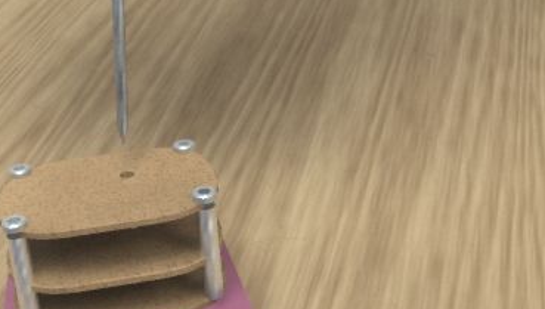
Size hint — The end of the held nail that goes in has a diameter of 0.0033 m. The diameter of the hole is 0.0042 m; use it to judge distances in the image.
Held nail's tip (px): [123, 143]
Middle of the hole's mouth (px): [127, 174]
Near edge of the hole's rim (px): [127, 177]
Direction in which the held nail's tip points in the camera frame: [0.04, 0.99, 0.12]
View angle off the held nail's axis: 79°
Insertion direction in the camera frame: [0.11, 0.94, 0.31]
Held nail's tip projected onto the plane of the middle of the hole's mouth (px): [126, 168]
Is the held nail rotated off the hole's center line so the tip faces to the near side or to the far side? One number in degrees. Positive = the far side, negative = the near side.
-11
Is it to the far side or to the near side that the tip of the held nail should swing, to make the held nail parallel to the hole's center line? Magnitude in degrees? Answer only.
Far side, 11°
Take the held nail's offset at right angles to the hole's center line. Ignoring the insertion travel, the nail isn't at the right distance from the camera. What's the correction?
Bring it closer to the camera.
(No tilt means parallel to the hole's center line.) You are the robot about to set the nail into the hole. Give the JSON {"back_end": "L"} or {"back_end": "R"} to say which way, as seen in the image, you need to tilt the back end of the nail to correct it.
{"back_end": "L"}
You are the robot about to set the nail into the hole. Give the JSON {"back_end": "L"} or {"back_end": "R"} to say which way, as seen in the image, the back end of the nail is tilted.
{"back_end": "R"}
